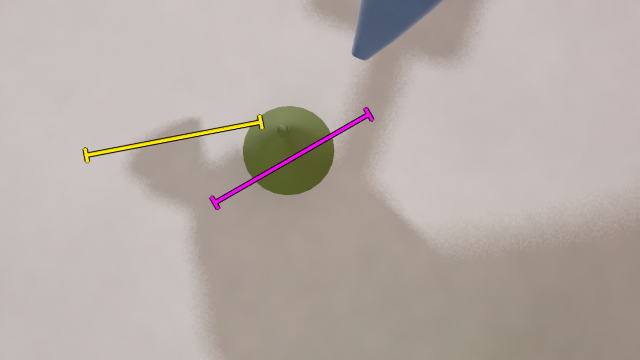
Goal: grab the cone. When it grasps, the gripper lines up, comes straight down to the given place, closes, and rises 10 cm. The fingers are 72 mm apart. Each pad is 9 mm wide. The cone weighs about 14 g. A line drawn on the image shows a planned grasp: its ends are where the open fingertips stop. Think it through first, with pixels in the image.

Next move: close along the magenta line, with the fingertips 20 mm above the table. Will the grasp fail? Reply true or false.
Open fingertips: [214, 202] and [368, 114]
Way in: clear.
The fingers overlap it by 8 mm from their tips.
They meet a corner or a slope.
That's too steep for friction to hold.
Answer: true
